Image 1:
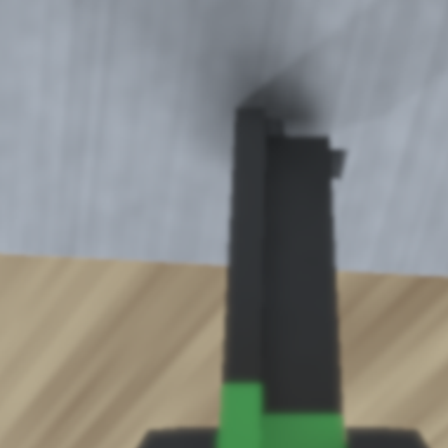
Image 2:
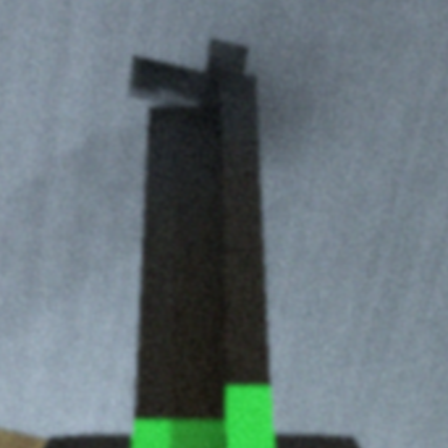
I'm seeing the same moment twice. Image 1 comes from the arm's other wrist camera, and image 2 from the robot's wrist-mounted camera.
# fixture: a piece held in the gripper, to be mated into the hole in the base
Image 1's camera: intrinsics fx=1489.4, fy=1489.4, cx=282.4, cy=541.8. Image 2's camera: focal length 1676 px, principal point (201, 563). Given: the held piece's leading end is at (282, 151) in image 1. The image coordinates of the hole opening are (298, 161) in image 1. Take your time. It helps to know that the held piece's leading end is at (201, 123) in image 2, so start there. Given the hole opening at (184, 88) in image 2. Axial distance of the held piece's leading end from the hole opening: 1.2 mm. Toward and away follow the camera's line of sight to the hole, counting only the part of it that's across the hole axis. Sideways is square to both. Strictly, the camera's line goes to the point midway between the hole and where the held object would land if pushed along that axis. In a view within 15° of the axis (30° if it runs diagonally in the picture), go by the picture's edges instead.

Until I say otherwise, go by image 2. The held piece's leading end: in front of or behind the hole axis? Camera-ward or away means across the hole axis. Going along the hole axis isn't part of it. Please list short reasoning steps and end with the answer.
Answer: Image 2: tip at (201, 123), hole at (184, 88)
Image 1: tip at (282, 151), hole at (298, 161)
Let g be the gap along the axis, d the offset away from image 2's camera, and s the offset to the right in image 2
s ≈ 2.1 mm
In image 2 it looks 1.8 mm out along the axis: 0.36 g + 0.93 d - 0.02 s = 1.8
In image 1 it looks -1.1 mm out along the axis: 0.62 g - 0.66 d - 0.41 s = -1.1
Solving: g = 1.2 mm, d = 1.5 mm
=> Behind

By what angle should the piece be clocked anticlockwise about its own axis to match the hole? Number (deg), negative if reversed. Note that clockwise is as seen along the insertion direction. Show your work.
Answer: Across its tip, its midline runs from (148, 123) to (254, 123)
Matched to the hole, that would run from (149, 115) to (253, 132)
So it's rolled about 10° anticlockwise
=> -10

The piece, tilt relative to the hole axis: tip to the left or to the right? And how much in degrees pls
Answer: 10° left

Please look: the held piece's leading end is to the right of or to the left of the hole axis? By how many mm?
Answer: 2.1 mm right

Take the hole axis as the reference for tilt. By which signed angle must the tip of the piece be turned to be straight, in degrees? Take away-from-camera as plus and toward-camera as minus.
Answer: +5°

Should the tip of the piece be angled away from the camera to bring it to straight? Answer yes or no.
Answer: yes
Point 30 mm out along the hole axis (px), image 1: (357, 425)
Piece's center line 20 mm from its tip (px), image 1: (282, 290)
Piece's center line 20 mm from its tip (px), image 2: (201, 280)
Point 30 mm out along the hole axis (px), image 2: (110, 264)
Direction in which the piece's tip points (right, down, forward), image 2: [0.00, -0.69, 0.72]
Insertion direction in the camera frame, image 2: [0.13, -0.57, 0.81]
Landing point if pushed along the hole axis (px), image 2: (203, 117)
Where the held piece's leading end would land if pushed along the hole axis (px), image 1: (280, 141)

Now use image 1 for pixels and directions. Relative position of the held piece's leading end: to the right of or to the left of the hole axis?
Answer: Left

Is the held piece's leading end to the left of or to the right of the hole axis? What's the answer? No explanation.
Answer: Left
